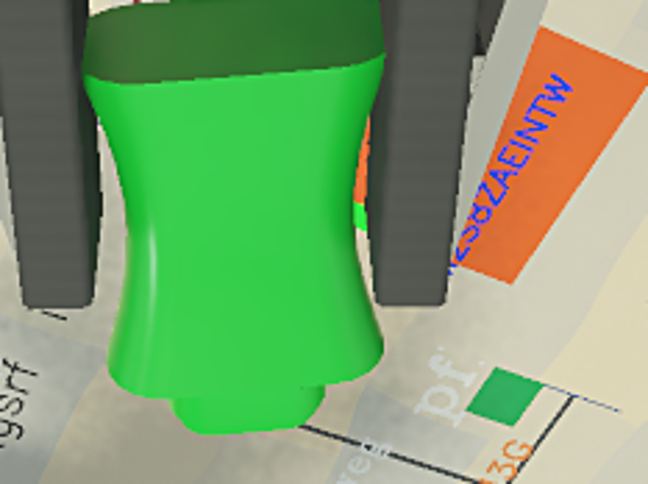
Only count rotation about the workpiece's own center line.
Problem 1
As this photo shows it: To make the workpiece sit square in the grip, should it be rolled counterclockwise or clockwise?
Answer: clockwise
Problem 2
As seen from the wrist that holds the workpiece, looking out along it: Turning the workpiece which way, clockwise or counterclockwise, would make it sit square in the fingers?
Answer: clockwise
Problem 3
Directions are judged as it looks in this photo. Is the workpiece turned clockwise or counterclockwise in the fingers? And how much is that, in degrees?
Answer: counterclockwise, 5.5°
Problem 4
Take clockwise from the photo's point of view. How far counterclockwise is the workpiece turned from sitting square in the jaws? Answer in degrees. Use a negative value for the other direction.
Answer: 5.5
